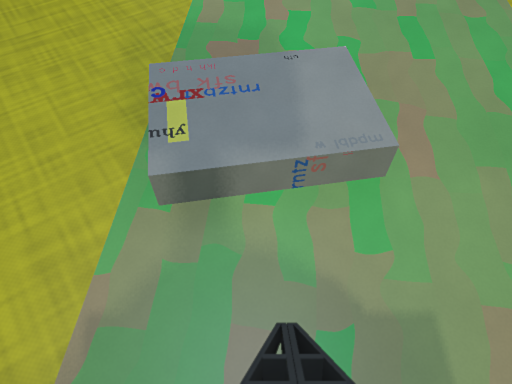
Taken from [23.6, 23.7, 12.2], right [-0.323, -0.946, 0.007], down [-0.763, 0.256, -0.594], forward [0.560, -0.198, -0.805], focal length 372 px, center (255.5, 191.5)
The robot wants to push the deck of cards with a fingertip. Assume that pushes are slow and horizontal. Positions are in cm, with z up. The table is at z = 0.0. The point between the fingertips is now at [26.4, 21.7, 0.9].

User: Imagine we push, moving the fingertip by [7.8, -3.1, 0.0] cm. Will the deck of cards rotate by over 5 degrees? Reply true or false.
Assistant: true
